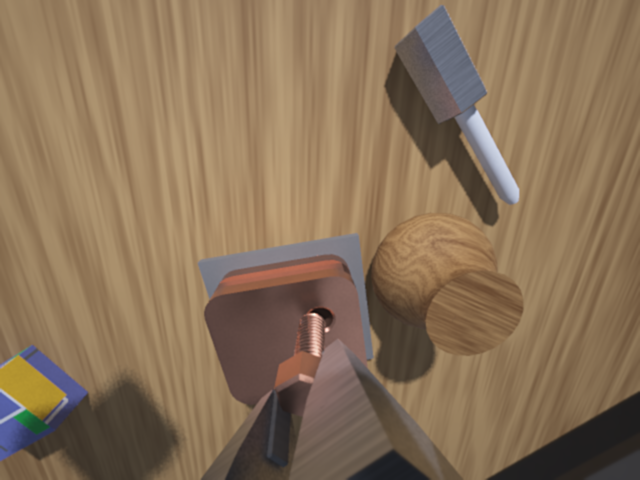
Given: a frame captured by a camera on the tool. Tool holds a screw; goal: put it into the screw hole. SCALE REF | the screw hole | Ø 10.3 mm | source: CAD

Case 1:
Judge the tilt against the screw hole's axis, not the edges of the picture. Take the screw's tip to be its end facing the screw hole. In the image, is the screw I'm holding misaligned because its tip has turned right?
Yes
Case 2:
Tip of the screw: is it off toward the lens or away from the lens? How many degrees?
Toward the lens, 5°
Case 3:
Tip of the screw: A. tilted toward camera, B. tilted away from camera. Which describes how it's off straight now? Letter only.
A
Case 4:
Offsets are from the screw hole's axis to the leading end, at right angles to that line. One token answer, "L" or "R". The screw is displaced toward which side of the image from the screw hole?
L
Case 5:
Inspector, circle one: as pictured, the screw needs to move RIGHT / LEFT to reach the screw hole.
Right
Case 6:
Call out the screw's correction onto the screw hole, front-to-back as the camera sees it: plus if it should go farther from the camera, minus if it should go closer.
+2.6 mm
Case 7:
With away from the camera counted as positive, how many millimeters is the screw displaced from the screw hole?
-2.6 mm
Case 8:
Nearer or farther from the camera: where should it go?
farther
